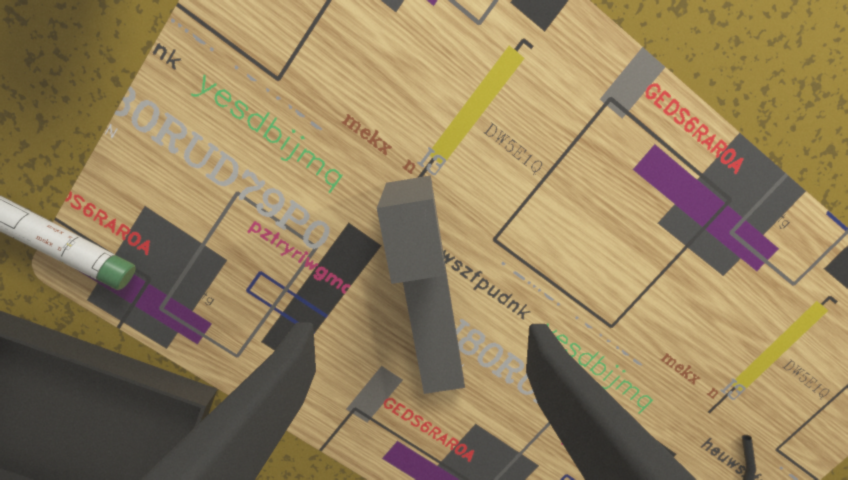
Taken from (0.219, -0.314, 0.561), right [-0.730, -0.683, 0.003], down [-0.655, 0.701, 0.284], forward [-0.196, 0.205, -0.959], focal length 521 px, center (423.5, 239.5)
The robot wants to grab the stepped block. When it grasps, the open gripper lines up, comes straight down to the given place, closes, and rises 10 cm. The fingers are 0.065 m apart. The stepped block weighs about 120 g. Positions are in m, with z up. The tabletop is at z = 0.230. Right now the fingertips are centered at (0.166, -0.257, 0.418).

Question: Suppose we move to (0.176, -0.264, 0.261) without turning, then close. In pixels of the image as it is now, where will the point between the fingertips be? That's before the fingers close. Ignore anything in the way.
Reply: (417, 201)

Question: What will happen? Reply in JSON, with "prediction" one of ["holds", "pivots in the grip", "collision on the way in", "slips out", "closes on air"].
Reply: {"prediction": "holds"}
